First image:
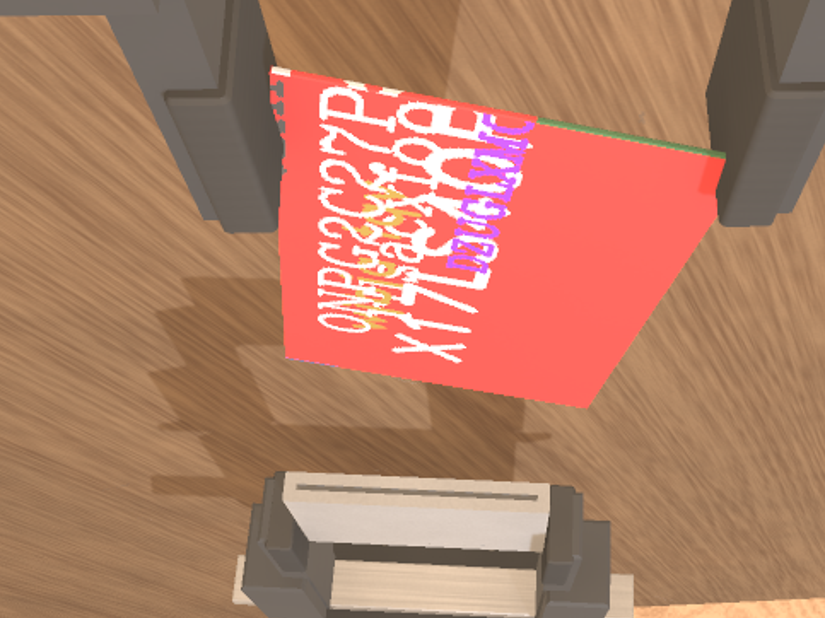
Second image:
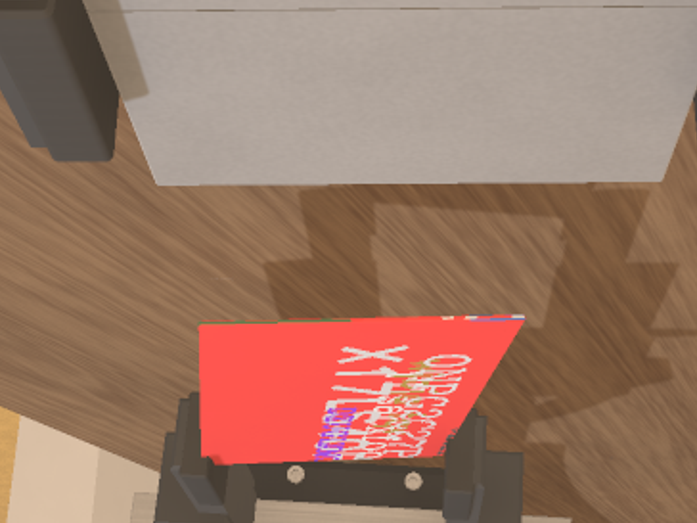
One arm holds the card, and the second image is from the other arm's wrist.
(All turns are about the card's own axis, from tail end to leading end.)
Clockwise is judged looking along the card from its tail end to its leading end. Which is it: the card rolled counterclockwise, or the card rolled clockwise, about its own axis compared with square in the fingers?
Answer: Clockwise
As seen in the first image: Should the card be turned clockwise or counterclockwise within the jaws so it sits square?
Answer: Counterclockwise
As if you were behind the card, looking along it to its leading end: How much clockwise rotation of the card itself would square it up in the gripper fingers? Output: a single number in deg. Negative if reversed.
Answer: -8.0
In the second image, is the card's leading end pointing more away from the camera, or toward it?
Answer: Toward
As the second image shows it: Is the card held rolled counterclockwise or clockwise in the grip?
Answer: Counterclockwise
